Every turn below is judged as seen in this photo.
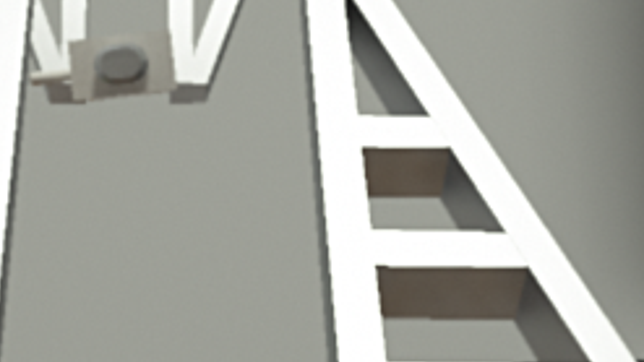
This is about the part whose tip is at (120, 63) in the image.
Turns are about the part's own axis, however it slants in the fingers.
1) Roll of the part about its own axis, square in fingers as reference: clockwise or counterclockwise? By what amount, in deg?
6° counterclockwise
